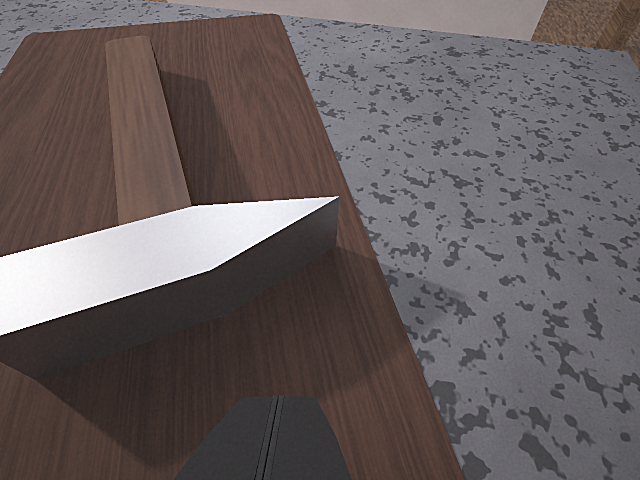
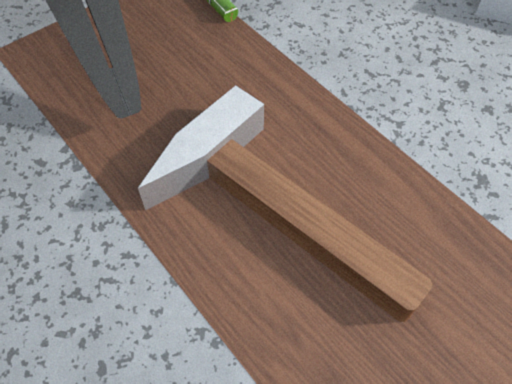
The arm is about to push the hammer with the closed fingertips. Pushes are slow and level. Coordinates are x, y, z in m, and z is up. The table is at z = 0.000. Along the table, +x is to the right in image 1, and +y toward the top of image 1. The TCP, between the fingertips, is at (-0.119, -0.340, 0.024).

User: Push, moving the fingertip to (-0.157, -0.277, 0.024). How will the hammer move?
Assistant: It slides, and turns counterclockwise by about 15° (seen from above).

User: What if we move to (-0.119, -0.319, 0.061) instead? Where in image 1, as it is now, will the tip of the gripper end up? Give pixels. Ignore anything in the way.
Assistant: (271, 257)

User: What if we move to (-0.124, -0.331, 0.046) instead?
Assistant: (249, 337)
